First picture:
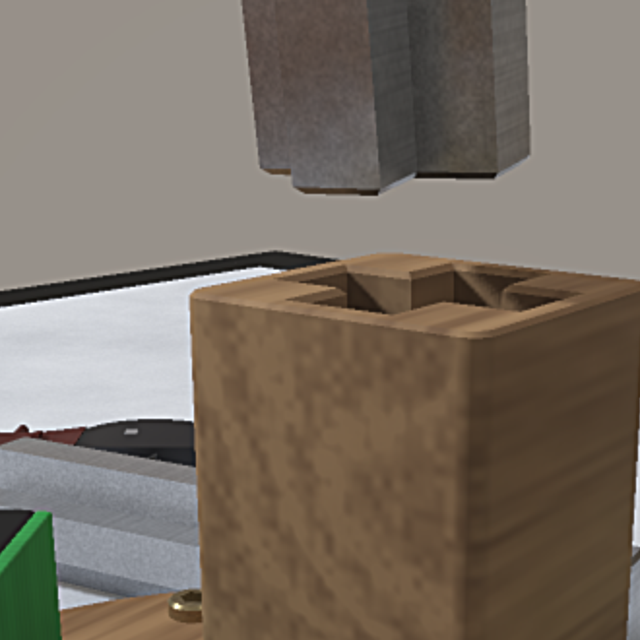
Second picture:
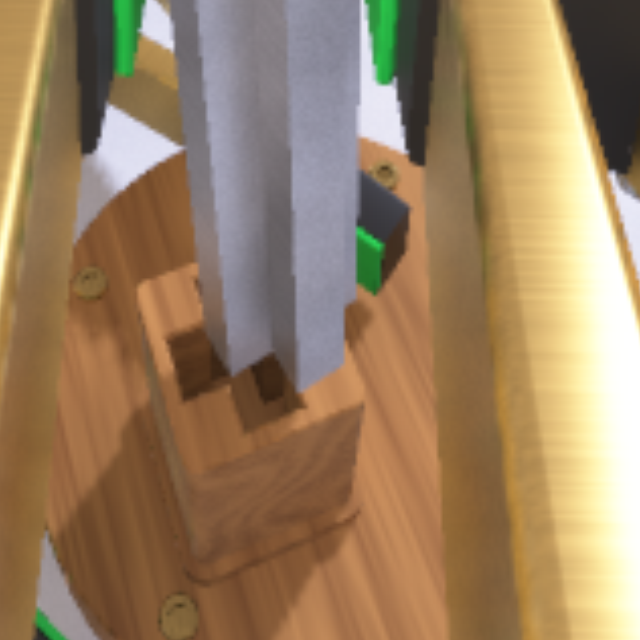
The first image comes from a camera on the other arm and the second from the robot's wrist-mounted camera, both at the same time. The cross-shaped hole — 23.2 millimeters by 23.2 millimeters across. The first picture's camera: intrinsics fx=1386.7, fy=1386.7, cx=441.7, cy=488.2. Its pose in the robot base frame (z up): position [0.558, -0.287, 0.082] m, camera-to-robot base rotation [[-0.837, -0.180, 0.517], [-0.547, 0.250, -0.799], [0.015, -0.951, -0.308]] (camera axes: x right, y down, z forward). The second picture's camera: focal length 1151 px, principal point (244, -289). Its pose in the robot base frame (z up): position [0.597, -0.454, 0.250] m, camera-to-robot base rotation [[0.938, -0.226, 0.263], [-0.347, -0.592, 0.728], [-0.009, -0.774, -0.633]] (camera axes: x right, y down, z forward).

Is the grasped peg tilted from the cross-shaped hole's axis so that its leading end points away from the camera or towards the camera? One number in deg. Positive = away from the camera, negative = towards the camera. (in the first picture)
+5
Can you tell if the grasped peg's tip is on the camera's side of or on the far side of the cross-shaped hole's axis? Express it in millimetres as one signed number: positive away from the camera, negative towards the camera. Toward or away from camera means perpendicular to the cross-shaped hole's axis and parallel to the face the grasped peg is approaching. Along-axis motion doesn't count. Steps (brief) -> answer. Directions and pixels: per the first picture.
The first picture: leading end at (394, 169), cross-shaped hole at (425, 285)
The second picture: leading end at (281, 318), cross-shaped hole at (246, 340)
Let g be the gap along the axis, d the offset away from the first picture's camera, and s the offset to the right in the first picture
s ≈ -2.6 mm
In the first picture it looks 9.7 mm out along the axis: 0.99 g + 0.17 d = 9.7
In the second picture it looks 5.2 mm across the axis (right is positive): 0.81 d - 0.59 s = 5.2
Solving: g = 9.0 mm, d = 4.5 mm
Final answer: +4.5
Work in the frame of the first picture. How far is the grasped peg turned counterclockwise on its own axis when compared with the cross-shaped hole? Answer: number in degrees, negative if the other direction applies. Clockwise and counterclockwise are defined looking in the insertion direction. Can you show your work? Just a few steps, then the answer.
Across its leading end, its midline runs from (289, 167) to (507, 171)
Matched to the cross-shaped hole, that would run from (300, 163) to (498, 176)
So it's rolled about 10° counterclockwise
Final answer: +10
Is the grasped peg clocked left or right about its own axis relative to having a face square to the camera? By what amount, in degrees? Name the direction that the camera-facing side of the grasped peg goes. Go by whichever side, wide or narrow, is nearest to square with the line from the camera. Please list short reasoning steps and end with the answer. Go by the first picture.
Across its leading end, its midline runs from (289, 167) to (507, 171)
Square to the camera, that would run from (274, 177) to (514, 161)
So it's rolled about 25° left
Final answer: 25° left
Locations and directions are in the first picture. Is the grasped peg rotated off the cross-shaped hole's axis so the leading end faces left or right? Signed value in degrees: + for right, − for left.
+4
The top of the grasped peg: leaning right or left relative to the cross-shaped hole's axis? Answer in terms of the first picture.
Left
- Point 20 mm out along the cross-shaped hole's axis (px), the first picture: (428, 32)
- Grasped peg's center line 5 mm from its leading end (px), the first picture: (390, 108)
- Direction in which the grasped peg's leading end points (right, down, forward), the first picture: [0.06, 0.92, 0.40]
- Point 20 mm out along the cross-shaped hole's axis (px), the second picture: (245, 280)
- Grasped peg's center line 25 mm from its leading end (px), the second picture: (276, 216)
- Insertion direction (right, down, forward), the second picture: [0.01, 0.77, 0.63]
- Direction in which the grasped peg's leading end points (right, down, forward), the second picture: [0.04, 0.84, 0.54]
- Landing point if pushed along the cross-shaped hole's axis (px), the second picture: (280, 343)
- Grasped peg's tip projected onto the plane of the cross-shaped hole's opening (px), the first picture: (394, 276)
